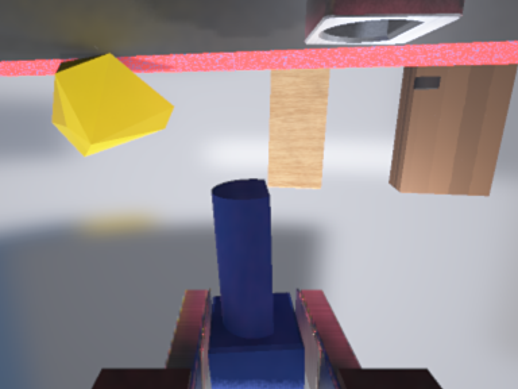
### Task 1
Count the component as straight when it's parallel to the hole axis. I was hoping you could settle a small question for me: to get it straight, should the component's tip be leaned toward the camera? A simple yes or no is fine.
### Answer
No

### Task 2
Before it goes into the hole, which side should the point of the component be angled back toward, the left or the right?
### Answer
It should be angled back toward the right.

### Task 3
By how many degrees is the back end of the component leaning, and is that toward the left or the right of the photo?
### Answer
3°, toward the right.

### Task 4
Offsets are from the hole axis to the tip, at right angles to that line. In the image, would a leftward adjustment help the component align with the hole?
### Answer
No

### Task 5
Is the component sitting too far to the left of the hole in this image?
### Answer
Yes

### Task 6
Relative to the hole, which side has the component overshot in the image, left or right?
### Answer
Left
